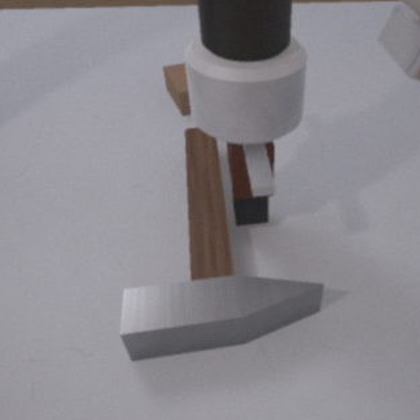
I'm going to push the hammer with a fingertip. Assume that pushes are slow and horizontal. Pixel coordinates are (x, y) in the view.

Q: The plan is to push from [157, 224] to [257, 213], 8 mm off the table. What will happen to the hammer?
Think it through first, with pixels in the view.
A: In the view, it goes mostly right.
The center of mass is at [208, 301]. Projected to the push's height, it's at [209, 307].
The push's line passes above the center of mass.
Pushing right, above the center of mass, turns it clockwise.
Answer: It slides, and turns clockwise by about 40° (seen from above).
